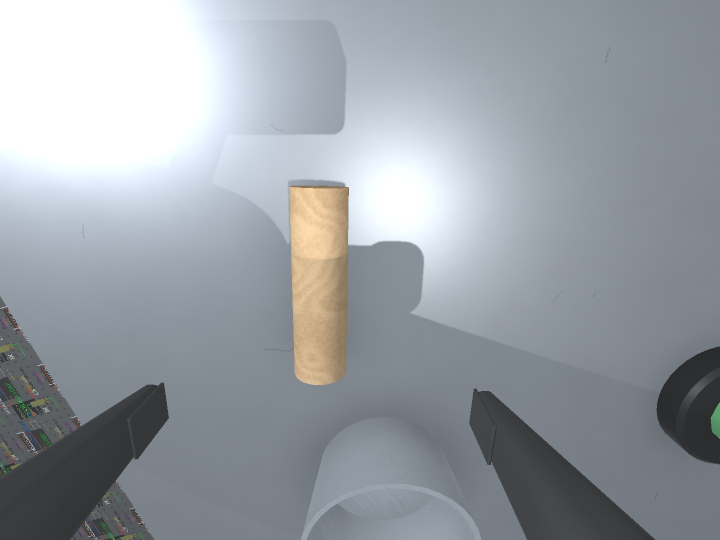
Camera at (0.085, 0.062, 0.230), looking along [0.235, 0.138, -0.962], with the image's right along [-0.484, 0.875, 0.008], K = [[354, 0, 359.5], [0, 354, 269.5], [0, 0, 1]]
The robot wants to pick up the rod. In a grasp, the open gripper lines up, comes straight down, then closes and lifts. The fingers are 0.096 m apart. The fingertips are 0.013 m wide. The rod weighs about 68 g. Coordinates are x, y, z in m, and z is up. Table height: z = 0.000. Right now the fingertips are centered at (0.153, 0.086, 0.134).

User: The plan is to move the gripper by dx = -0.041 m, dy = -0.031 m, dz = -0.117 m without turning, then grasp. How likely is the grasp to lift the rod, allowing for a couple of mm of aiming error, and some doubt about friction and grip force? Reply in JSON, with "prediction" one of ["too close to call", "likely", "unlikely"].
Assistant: {"prediction": "likely"}
